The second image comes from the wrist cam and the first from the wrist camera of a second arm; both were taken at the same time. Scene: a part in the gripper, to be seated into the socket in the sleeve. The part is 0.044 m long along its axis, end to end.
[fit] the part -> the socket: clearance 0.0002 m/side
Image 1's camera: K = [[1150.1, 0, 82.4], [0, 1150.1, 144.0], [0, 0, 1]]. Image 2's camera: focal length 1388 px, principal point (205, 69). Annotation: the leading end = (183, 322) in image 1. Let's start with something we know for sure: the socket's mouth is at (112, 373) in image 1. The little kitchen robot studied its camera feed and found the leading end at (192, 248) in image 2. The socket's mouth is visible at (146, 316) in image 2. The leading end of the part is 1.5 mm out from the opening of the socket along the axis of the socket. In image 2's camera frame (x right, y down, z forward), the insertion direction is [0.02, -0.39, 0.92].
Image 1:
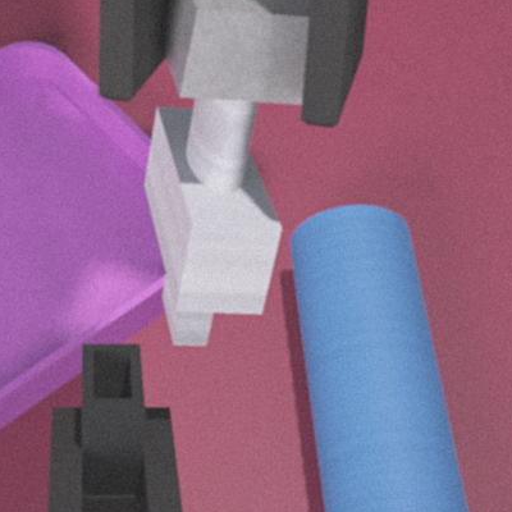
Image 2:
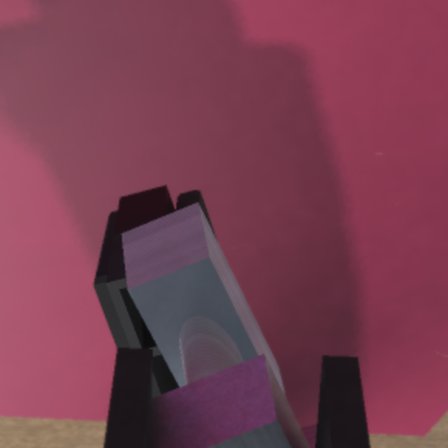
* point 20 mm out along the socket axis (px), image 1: (114, 222)
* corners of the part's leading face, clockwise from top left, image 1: (163, 299), (192, 300), (204, 345), (173, 344)
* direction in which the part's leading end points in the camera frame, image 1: [-0.11, 0.87, 0.48]
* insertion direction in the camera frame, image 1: [0.00, 0.91, 0.41]
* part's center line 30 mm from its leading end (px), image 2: (221, 401)
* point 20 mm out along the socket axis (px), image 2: (136, 409)
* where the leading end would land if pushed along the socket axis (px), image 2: (192, 242)
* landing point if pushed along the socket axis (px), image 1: (183, 332)

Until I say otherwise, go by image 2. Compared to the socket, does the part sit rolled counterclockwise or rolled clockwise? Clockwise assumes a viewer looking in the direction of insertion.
counterclockwise

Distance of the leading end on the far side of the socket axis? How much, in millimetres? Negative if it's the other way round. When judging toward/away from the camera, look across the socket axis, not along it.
-11.5

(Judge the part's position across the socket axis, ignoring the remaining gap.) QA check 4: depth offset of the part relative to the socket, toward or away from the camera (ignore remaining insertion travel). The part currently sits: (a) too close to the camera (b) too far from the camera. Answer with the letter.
a

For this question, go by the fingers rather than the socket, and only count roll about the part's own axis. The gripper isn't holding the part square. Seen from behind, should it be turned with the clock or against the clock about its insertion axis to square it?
It should be turned with the clock.

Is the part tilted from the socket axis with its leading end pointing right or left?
left

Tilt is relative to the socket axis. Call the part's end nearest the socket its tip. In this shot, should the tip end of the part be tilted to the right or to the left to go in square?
It should be tilted to the right.

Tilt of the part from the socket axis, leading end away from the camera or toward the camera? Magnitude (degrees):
toward, 2°

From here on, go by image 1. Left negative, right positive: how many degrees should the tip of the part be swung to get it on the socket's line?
7°

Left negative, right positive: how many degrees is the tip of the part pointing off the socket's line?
-7°
